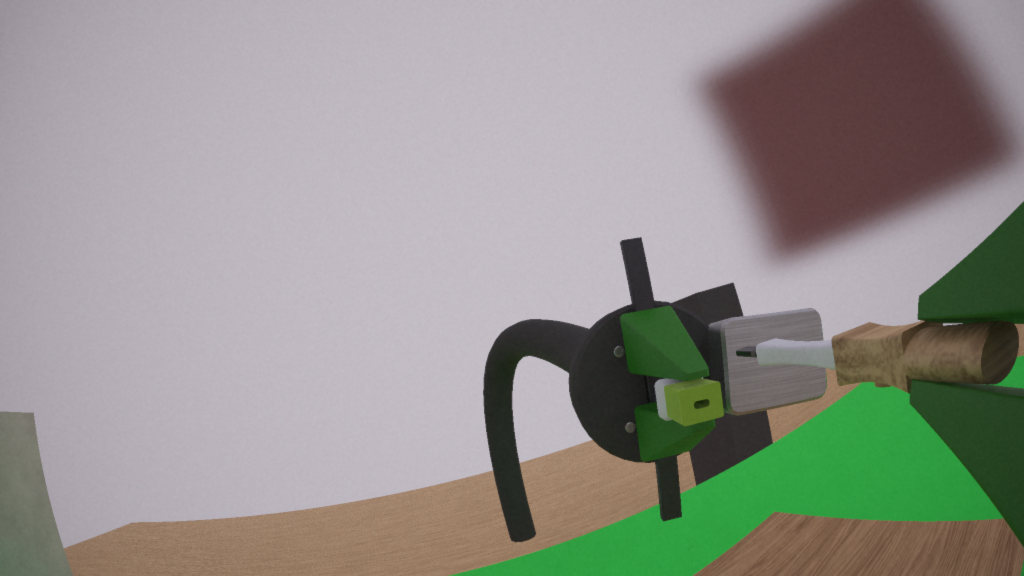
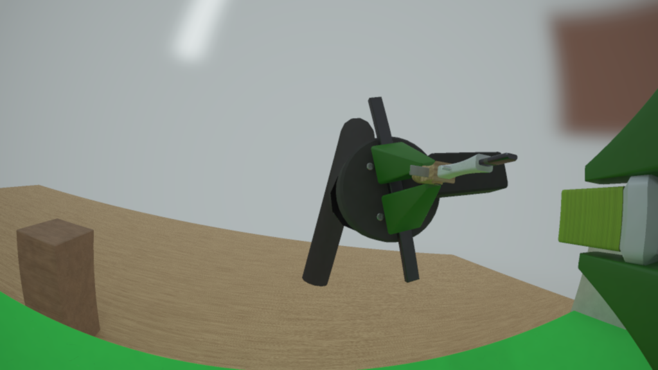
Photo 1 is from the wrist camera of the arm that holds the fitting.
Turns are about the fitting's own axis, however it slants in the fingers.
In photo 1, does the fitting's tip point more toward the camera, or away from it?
away
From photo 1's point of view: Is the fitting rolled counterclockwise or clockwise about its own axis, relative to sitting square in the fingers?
counterclockwise
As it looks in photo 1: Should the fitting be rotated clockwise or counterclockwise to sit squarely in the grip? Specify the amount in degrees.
18° clockwise
